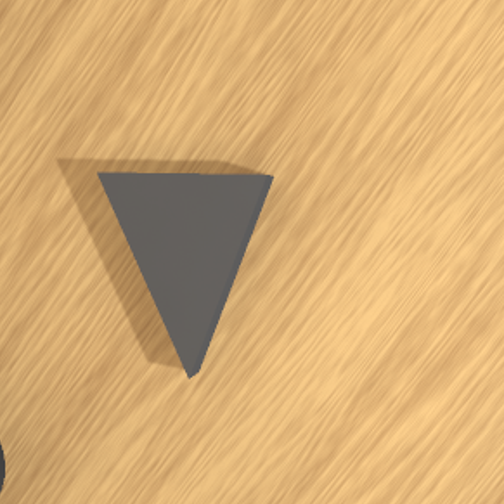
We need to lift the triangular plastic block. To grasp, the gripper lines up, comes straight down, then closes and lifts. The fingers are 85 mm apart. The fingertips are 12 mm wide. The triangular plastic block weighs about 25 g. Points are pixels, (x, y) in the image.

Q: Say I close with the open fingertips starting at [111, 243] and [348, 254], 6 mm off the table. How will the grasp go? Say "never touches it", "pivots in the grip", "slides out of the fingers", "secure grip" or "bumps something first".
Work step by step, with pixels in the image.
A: Way in: clear.
The fingers overlap it by 6 mm from their tips.
Width at the pads: 41 mm
Once gripped, the pads press on it about 20° from head-on.
Weight: about 25 g
Center of mass: [189, 243], 1 mm horizontally from the middle of where it's gripped
The pads can hold that.
Answer: secure grip
